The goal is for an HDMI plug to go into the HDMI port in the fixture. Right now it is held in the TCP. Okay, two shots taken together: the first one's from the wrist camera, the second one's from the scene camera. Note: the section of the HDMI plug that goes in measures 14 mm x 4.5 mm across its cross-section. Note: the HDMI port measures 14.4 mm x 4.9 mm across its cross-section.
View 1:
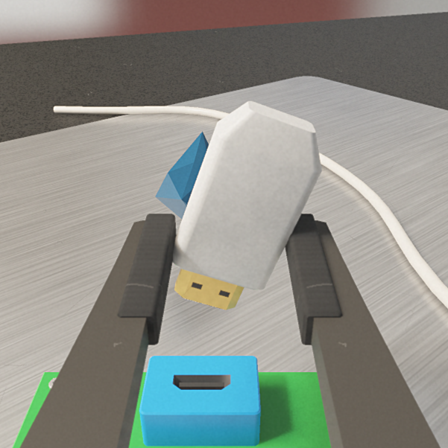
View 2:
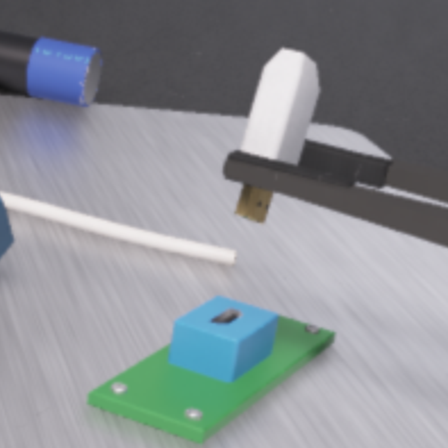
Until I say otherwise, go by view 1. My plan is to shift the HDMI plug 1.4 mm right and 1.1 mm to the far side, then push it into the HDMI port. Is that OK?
No. That move goes the wrong way. Tilt the HDMI plug's rear end 20 degrees left, pivoting on its leading end. Shift the HDMI plug 1.4 mm left and 1.1 mm to the far side. Then slide it straight in.
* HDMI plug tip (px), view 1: [204, 298]
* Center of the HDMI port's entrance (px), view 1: [201, 382]
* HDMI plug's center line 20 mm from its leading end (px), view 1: [236, 223]
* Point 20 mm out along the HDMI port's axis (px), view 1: [199, 319]
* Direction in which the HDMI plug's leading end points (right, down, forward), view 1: [-0.34, 0.82, 0.46]
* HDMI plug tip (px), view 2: [250, 219]
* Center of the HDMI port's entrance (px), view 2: [227, 316]
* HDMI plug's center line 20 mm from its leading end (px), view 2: [272, 145]
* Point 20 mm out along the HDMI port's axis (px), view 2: [240, 245]
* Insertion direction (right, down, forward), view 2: [-0.14, 0.93, 0.34]
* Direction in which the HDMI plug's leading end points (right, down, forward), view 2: [-0.28, 0.96, 0.03]
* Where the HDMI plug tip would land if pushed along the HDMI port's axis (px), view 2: [233, 316]
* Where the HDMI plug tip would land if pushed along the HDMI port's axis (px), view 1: [207, 385]
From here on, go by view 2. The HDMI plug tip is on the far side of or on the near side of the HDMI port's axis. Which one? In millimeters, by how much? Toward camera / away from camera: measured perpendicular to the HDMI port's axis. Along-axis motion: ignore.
1.0 mm to the far side
